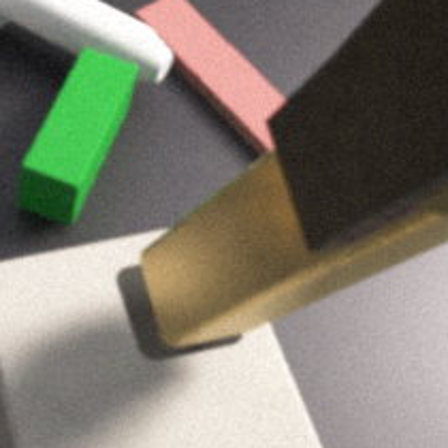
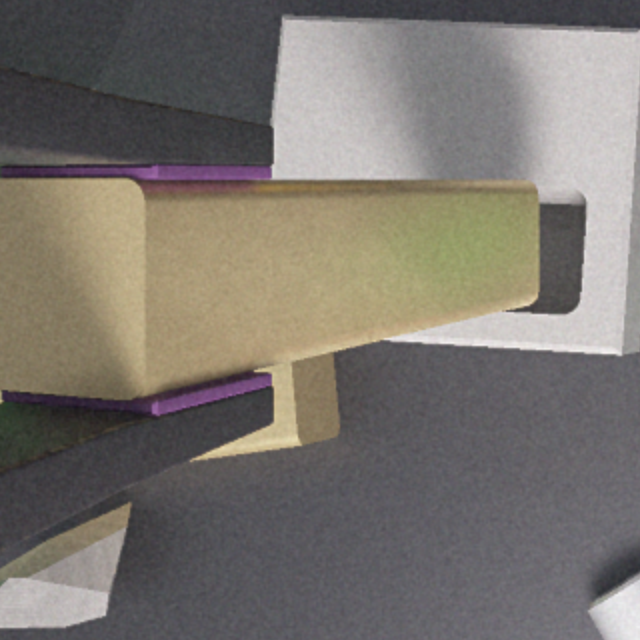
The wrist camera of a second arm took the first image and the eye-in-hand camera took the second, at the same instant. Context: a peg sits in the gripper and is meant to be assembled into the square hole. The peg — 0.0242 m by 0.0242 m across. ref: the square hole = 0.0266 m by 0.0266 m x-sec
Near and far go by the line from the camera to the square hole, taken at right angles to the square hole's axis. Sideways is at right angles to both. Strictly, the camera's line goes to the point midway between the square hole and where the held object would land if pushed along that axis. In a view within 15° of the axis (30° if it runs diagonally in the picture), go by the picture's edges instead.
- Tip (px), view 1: [197, 289]
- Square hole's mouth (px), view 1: [178, 304]
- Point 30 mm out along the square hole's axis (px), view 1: [203, 245]
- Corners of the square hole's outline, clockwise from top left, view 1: [111, 269], [210, 249], [248, 341], [144, 364]
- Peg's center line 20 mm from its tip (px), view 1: [236, 266]
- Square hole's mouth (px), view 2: [521, 248]
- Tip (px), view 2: [482, 241]
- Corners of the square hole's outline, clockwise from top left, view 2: [464, 182], [588, 188], [579, 316], [453, 308]
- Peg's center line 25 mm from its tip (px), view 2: [410, 249]
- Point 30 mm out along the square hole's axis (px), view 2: [485, 236]
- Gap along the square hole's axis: 16.2 mm
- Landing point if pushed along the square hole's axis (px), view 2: [501, 247]
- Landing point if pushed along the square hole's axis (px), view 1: [184, 319]

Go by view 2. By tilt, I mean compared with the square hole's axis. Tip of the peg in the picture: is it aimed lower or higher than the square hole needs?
higher

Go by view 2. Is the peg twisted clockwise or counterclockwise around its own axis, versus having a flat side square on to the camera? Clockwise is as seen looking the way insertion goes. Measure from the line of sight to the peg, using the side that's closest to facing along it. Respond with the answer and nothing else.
Clockwise

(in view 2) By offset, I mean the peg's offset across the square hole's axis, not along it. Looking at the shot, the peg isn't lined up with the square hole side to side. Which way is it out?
Left

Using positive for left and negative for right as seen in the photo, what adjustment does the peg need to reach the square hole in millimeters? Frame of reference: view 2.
-4.1 mm

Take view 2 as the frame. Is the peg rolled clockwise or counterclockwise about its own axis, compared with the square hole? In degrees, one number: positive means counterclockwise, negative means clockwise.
2

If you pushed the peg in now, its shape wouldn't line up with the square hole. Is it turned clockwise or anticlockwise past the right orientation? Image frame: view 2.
It's turned anticlockwise past it.

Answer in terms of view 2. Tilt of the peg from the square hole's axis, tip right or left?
Right

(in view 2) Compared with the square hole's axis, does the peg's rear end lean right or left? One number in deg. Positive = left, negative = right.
15

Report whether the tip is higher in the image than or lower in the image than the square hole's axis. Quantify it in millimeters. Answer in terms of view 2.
0.2 mm higher

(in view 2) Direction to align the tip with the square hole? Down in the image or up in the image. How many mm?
0.2 mm down

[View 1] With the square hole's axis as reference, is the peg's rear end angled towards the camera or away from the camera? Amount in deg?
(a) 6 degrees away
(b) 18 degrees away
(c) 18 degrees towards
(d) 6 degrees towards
d
